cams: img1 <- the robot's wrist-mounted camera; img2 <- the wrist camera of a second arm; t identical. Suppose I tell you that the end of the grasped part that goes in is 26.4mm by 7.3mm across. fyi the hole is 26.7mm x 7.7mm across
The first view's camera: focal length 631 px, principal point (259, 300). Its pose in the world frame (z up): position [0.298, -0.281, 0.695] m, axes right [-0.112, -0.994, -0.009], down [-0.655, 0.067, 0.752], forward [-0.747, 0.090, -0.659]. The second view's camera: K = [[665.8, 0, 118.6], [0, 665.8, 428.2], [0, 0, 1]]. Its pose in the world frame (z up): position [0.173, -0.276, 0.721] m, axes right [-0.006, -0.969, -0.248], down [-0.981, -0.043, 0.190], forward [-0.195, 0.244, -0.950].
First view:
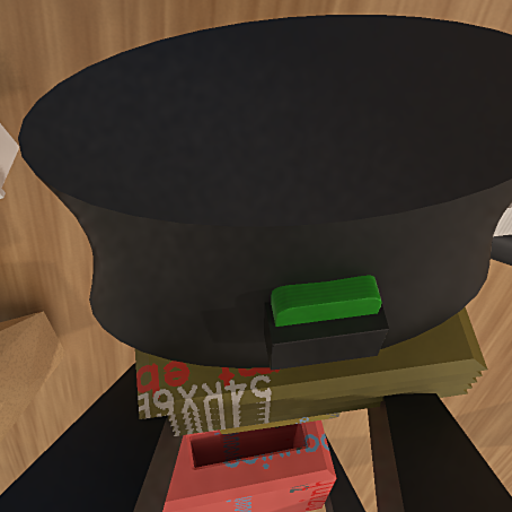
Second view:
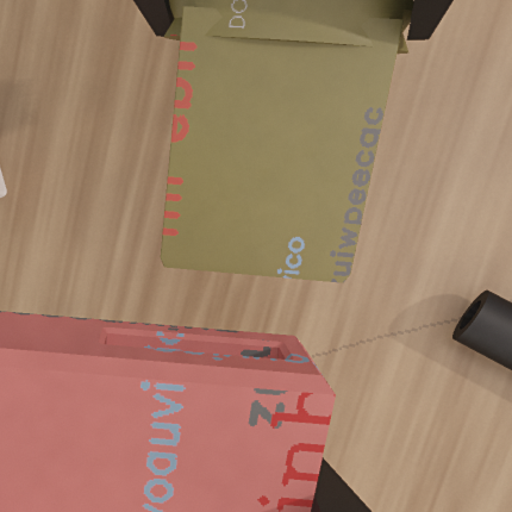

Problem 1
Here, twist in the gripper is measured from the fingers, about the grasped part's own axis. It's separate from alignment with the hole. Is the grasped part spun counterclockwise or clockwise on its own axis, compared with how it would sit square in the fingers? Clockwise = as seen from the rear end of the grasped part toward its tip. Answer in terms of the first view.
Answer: Counterclockwise
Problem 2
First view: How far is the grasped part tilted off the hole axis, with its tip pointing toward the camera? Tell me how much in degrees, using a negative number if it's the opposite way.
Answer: 0
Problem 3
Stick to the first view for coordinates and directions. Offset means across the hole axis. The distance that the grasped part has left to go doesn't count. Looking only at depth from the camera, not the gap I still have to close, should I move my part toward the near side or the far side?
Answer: Toward the near side.
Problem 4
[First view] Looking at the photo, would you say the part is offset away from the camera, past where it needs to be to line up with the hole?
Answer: Yes
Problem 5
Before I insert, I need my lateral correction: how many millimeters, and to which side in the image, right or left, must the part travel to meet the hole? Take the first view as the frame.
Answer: 6.3 mm, left
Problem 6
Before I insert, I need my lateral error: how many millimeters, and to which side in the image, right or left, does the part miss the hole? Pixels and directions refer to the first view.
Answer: 6.3 mm, right
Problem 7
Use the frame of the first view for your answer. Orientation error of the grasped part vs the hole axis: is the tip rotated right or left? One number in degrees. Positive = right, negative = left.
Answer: 0
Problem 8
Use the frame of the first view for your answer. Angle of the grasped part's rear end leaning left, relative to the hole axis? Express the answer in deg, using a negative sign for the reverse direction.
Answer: 0
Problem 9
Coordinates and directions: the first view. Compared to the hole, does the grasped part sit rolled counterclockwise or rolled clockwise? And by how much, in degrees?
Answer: 3 degrees clockwise
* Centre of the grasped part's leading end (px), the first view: (277, 411)
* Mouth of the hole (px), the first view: (248, 440)
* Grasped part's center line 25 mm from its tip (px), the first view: (282, 365)
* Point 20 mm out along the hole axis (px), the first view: (248, 410)
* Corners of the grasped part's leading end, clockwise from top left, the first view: (219, 404), (329, 388), (335, 417), (223, 434)
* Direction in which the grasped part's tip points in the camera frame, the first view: [-0.02, 0.49, 0.87]
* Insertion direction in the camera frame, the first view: [-0.02, 0.50, 0.87]
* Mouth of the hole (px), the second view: (194, 342)
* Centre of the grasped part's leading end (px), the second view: (251, 270)
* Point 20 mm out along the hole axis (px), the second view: (211, 202)
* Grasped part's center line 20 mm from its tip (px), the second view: (273, 118)
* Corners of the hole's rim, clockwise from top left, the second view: (107, 328), (280, 342), (288, 358), (103, 342)
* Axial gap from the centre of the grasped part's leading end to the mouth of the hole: 10.9 mm
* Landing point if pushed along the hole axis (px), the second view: (240, 343)
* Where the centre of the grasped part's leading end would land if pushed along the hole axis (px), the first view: (275, 427)
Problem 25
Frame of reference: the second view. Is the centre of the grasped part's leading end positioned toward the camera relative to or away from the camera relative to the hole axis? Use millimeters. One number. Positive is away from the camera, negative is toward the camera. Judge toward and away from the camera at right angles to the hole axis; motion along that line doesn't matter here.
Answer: 2.6
